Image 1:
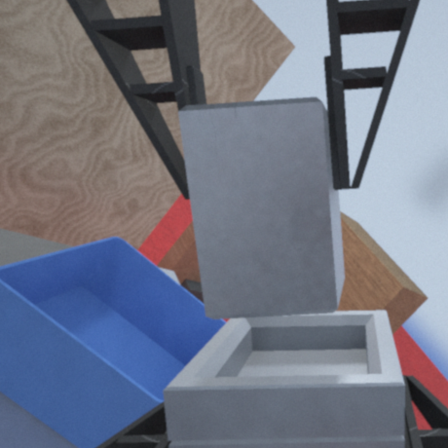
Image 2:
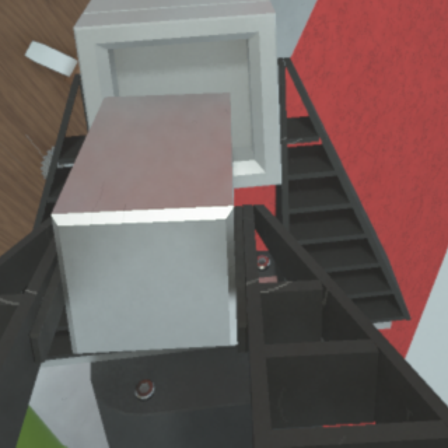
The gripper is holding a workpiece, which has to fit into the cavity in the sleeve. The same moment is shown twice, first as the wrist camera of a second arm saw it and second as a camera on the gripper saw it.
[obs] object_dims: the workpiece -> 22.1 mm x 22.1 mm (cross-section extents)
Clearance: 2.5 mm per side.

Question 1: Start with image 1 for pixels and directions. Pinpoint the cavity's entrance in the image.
(300, 339)

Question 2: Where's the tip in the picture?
(285, 299)

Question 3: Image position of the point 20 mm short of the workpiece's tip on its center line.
(275, 195)

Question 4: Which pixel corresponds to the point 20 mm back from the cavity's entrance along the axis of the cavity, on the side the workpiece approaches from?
(296, 242)

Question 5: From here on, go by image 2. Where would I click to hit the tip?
(172, 147)

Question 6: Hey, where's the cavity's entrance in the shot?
(184, 111)

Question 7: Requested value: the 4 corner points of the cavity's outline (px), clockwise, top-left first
(106, 53), (249, 42), (255, 165), (123, 177)

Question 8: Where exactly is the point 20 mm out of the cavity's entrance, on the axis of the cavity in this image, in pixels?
(182, 166)

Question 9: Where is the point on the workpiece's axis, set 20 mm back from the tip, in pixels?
(160, 215)

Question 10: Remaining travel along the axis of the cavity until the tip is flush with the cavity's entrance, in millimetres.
9 mm

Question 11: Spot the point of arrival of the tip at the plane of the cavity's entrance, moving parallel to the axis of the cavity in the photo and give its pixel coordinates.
(173, 123)

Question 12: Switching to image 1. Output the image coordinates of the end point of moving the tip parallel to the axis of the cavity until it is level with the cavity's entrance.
(287, 344)

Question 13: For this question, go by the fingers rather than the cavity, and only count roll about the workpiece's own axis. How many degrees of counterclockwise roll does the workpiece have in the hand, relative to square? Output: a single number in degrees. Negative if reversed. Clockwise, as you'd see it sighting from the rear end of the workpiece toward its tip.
0

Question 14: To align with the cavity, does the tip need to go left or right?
Right

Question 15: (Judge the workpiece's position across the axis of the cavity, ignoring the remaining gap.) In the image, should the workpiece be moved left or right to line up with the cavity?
Right

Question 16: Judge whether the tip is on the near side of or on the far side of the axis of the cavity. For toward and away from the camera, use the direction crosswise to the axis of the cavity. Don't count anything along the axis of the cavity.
Near side

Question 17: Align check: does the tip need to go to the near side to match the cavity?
No

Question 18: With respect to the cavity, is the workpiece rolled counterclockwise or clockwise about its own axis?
Clockwise

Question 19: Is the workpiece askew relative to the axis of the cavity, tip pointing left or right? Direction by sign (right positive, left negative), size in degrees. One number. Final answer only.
3

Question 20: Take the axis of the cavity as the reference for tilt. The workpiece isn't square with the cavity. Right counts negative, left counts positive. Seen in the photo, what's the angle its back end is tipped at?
3°
